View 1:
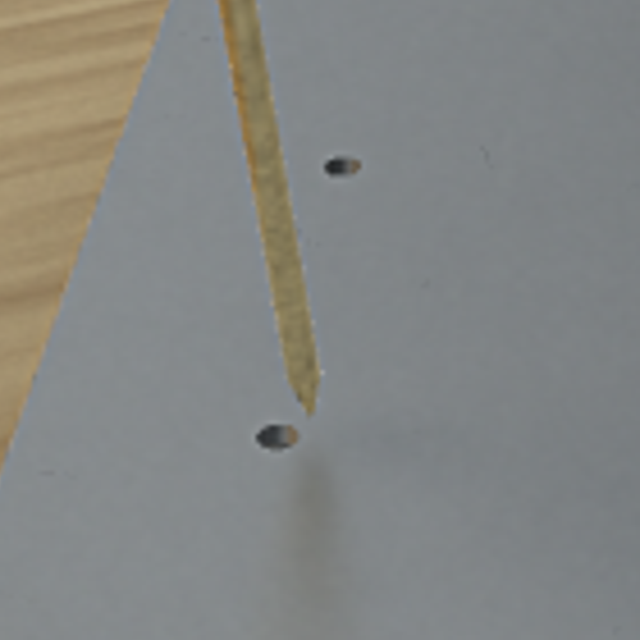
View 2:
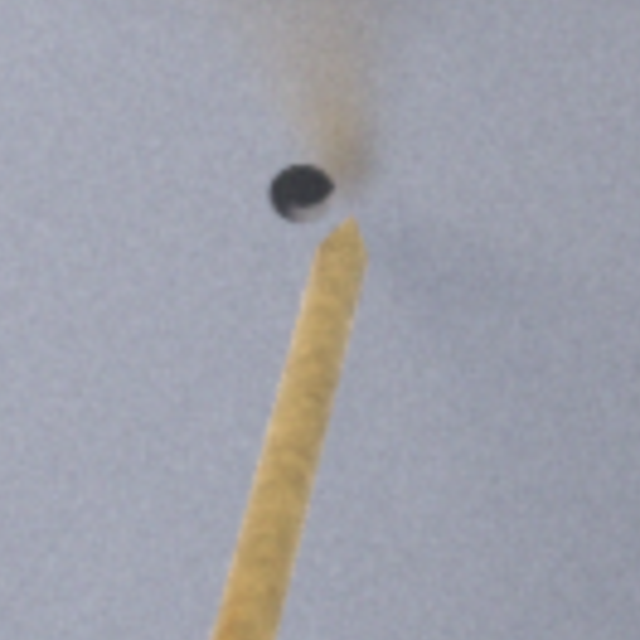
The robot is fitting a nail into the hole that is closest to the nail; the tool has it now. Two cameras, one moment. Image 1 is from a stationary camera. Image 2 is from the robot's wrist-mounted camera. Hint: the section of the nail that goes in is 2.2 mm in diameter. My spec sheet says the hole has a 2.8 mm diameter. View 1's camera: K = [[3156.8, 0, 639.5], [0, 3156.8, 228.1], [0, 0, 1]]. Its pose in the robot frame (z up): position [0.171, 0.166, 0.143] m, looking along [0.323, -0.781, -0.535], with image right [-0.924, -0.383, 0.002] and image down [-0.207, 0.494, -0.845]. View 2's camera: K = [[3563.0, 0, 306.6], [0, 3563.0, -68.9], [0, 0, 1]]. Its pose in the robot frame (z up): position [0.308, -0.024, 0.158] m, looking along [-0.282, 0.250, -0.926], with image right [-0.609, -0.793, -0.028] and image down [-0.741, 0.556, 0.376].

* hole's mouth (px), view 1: [278, 437]
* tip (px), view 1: [310, 415]
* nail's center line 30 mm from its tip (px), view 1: [242, 31]
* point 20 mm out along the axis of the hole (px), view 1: [258, 174]
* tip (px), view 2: [351, 219]
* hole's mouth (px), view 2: [302, 194]
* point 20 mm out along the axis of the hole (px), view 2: [286, 430]
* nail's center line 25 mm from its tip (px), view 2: [267, 549]
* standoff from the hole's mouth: 1.3 mm
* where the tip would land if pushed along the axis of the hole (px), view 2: [352, 205]
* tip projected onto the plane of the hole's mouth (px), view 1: [311, 431]

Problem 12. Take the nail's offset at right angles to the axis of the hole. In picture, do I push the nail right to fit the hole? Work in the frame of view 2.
No

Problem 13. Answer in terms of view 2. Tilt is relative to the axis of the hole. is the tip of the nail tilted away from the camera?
no

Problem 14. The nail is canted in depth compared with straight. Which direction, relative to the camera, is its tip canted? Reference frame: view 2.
Toward the camera

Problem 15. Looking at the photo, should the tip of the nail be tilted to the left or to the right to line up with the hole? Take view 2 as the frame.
To the left.

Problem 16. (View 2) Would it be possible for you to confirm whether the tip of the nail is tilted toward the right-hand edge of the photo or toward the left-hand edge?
It is tilted toward the right-hand edge.

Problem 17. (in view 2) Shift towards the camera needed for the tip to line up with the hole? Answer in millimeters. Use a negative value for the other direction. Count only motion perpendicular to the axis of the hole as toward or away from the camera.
+0.4

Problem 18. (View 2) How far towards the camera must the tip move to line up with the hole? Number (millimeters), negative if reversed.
+0.4
